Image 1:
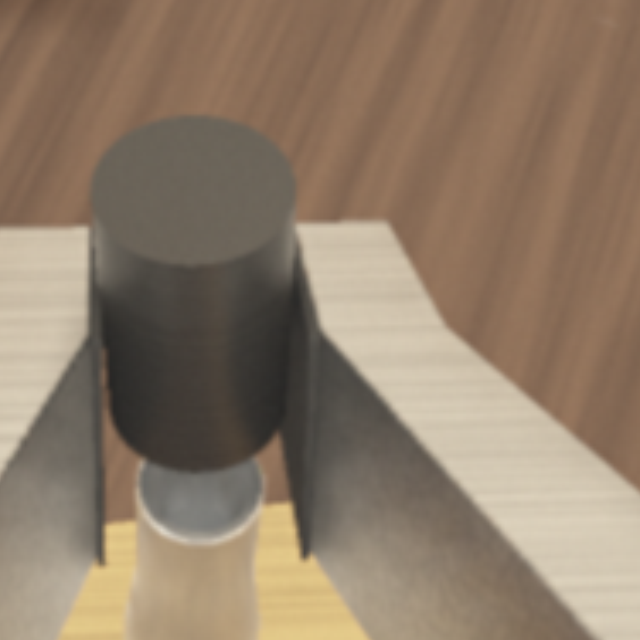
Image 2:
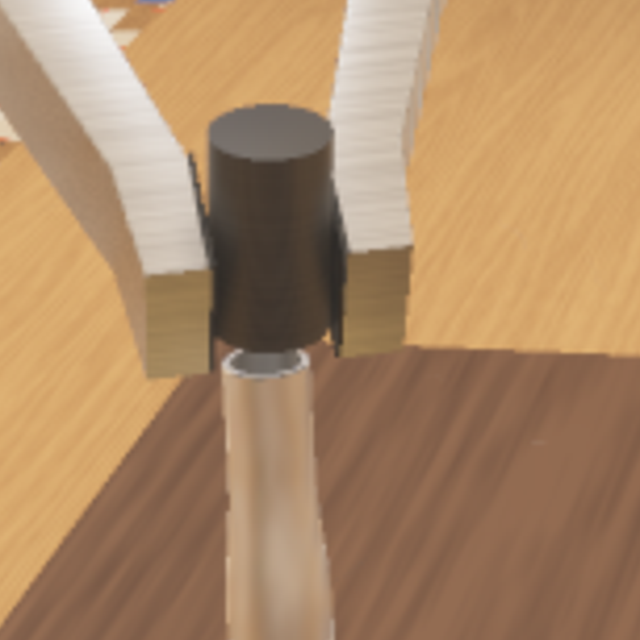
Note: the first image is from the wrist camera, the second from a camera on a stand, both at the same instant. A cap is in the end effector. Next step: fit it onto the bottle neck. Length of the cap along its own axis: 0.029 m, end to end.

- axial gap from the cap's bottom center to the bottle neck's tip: 7.4 mm
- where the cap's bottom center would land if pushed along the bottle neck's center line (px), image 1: [195, 436]
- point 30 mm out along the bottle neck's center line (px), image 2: [254, 156]
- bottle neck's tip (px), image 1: [200, 483]
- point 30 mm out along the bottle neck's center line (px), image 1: [209, 327]
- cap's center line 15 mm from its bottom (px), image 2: [270, 227]
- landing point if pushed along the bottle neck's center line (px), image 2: [272, 374]
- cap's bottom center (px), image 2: [270, 324]
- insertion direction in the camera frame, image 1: [-0.02, 0.51, 0.86]
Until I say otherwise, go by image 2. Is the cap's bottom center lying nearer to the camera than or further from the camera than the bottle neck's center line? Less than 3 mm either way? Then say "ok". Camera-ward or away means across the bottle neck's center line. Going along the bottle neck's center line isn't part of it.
nearer
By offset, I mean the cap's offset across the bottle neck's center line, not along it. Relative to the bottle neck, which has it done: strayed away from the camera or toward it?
toward
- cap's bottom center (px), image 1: [197, 401]
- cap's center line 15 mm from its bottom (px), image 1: [195, 299]
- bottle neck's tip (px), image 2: [265, 360]
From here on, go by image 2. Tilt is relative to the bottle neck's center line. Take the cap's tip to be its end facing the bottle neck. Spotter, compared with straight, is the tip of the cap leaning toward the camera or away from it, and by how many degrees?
Away from the camera, 8°
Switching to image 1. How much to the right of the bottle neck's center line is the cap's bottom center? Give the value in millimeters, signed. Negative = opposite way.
-0.7
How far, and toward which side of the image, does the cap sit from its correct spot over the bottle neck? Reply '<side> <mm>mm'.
left 0.7mm
